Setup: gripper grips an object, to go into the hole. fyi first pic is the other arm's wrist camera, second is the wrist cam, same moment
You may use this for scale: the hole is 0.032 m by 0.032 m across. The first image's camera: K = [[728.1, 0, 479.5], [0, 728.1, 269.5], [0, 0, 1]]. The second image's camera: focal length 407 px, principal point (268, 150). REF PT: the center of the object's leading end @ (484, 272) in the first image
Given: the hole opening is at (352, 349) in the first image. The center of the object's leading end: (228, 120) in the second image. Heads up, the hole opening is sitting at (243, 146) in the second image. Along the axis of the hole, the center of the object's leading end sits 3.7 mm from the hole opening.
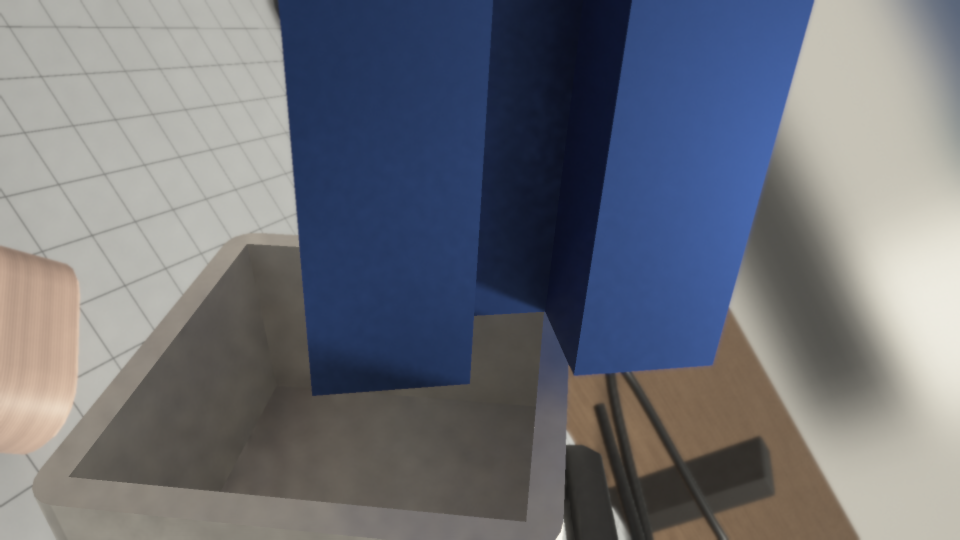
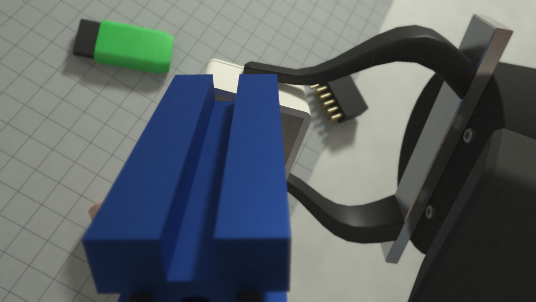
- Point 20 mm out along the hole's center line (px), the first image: (324, 128)
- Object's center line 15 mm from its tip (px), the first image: (495, 112)
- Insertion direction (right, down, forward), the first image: [0.01, 0.84, 0.54]
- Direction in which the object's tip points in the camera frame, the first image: [-0.05, 0.85, 0.52]
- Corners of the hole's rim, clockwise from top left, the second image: (207, 93), (304, 118), (274, 192), (187, 173)
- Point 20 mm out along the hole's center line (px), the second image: (242, 183)
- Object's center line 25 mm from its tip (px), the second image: (221, 161)
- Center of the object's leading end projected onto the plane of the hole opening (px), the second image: (229, 114)
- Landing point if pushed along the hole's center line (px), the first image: (485, 305)
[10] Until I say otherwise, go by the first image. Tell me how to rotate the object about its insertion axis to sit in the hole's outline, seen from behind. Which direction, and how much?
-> Clockwise, 17 degrees
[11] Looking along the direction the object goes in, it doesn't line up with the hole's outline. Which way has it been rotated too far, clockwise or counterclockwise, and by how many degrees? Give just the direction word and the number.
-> counterclockwise 17
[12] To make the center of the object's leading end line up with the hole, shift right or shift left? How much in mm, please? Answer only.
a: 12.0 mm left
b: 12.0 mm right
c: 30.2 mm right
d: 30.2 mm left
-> a
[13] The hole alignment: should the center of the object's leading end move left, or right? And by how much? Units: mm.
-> 12.0 mm left
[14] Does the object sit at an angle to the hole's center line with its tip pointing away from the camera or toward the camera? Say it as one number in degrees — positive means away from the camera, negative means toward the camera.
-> -1
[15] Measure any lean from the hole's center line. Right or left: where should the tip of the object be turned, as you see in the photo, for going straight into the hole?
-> right
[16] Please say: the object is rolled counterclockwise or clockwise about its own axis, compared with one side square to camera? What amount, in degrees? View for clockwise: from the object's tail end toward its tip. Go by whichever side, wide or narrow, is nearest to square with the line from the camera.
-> 13 degrees counterclockwise
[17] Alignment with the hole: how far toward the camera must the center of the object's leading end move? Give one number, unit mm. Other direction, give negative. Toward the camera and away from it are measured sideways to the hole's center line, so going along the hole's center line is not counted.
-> 5.1
